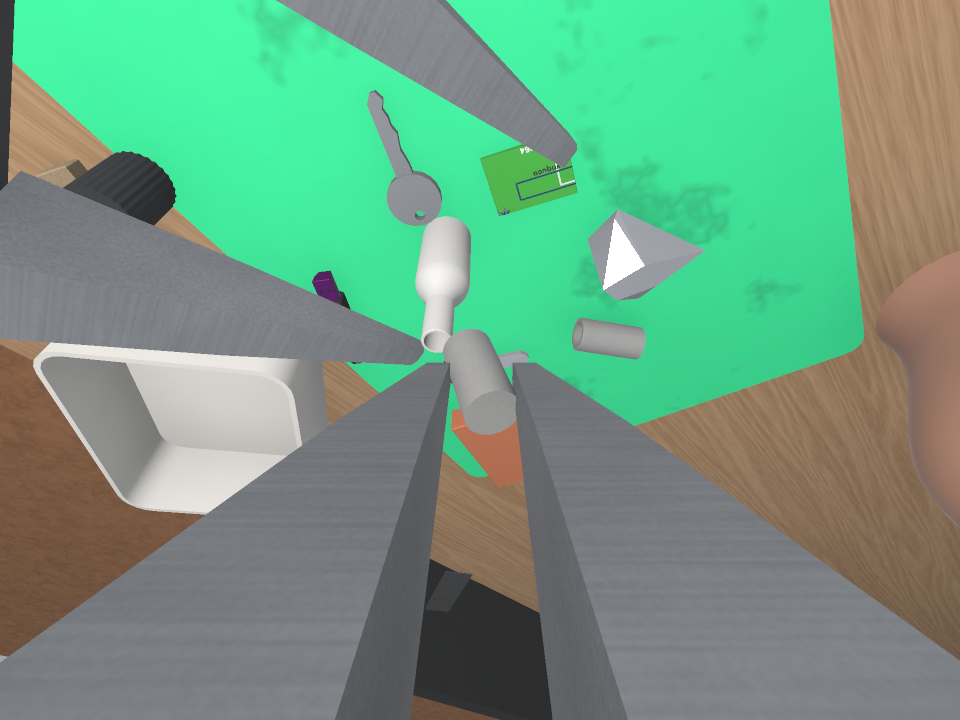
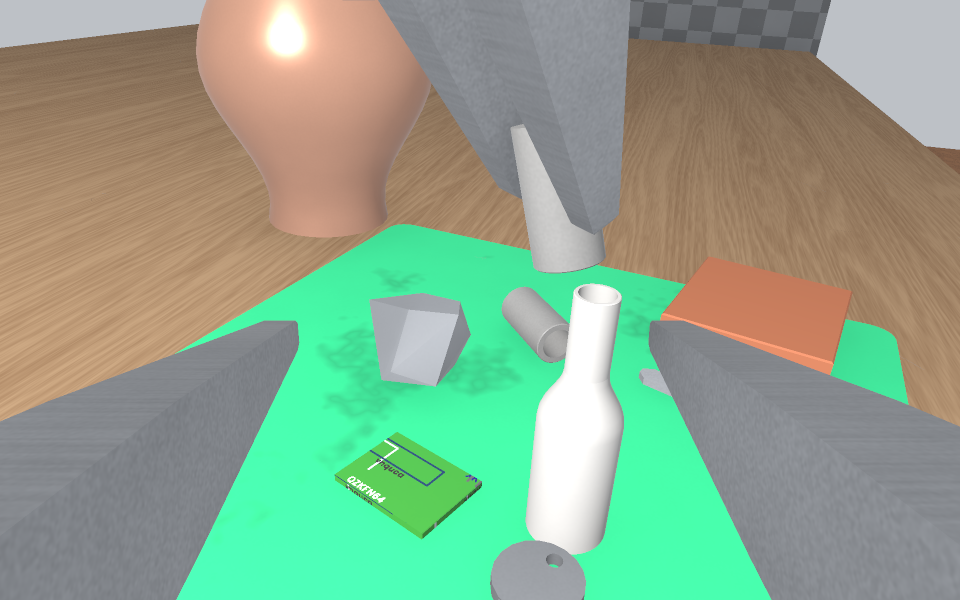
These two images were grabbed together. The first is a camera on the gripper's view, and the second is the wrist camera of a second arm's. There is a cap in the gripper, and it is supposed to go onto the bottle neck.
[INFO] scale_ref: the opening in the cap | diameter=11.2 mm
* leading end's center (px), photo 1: (467, 349)
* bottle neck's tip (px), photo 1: (436, 341)
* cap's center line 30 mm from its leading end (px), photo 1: (492, 412)
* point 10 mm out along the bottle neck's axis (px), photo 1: (434, 363)
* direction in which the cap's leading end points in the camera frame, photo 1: [-0.25, -0.57, 0.78]
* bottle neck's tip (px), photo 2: (597, 293)
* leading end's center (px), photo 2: (569, 261)
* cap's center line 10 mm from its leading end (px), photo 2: (562, 217)
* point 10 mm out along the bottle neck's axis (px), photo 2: (604, 249)
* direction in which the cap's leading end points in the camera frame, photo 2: [0.19, 0.93, 0.32]
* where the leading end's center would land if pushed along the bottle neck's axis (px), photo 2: (567, 275)
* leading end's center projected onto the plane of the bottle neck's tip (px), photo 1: (467, 342)

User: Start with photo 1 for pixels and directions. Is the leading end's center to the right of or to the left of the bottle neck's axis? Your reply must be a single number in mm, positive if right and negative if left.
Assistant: +10

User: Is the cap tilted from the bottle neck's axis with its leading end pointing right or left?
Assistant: left

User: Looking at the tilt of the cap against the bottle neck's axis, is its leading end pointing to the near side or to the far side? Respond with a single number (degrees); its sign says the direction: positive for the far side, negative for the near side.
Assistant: +8

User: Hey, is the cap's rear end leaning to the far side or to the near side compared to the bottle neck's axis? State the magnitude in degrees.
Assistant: near side, 8 degrees

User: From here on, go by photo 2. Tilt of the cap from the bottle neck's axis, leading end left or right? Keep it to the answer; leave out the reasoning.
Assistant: right

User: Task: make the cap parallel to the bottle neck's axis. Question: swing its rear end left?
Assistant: no

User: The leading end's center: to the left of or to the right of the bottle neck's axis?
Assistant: left
